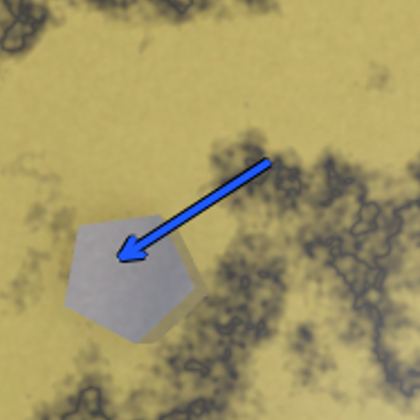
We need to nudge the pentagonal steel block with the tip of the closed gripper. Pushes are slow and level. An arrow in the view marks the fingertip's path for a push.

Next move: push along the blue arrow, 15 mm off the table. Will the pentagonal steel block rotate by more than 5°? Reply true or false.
true
